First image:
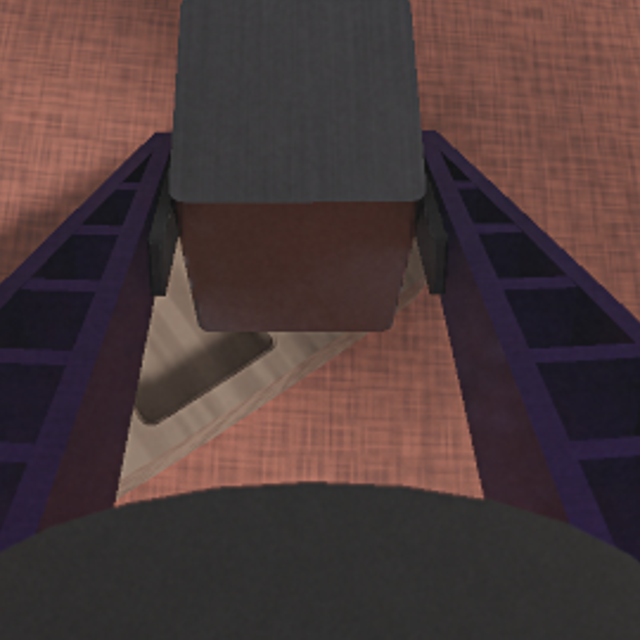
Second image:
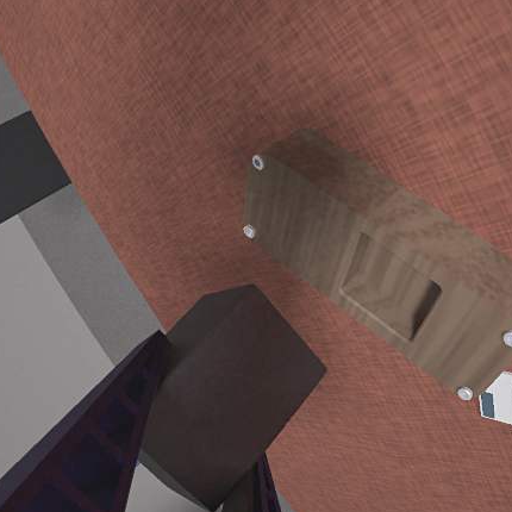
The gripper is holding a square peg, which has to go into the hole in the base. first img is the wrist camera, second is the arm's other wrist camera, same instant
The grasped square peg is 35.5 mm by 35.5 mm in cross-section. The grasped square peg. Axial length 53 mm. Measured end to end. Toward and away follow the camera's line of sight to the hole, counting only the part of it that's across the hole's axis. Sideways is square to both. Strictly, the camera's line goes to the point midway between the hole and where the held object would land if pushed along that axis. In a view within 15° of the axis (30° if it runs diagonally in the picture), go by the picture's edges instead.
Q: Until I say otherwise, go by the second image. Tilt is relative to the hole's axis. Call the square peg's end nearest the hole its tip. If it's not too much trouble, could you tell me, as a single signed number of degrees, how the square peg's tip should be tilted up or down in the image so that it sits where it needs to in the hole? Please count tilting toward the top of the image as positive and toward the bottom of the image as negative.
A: -7°

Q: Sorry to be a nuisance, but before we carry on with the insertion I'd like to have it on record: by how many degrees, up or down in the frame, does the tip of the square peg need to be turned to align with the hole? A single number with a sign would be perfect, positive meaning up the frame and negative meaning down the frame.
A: -7°

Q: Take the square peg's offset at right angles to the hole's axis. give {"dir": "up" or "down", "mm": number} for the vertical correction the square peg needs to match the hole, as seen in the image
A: {"dir": "down", "mm": 19.0}

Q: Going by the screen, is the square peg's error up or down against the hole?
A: The error is up on the screen.
